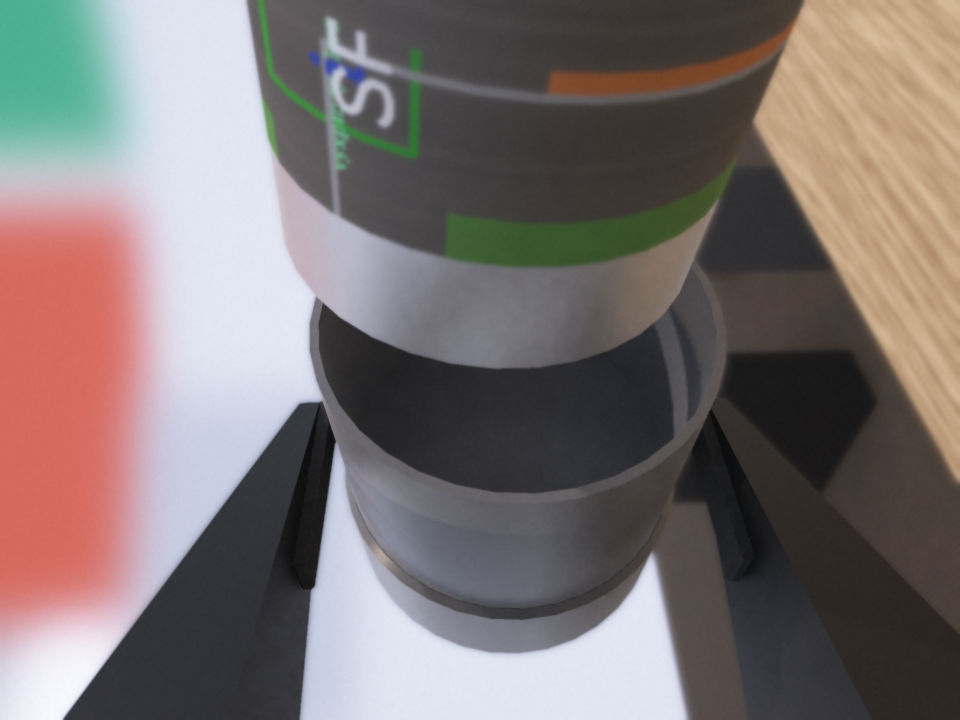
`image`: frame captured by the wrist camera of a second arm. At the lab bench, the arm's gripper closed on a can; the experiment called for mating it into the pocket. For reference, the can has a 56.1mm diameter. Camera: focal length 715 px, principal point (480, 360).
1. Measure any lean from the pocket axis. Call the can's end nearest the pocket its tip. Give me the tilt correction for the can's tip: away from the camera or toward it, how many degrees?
Away from the camera, 3.5°
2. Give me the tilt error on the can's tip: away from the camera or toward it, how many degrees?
Toward the camera, 3.5°
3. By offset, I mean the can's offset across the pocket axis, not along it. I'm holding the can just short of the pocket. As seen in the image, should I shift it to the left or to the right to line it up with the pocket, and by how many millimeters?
To the right, 4.5 mm
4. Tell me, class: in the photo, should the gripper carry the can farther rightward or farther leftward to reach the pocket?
It should carry it farther rightward.
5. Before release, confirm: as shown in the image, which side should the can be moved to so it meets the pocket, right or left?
Right
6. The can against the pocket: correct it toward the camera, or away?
toward the camera
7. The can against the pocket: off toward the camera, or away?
away
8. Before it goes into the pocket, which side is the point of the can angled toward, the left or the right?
It's angled toward the left.
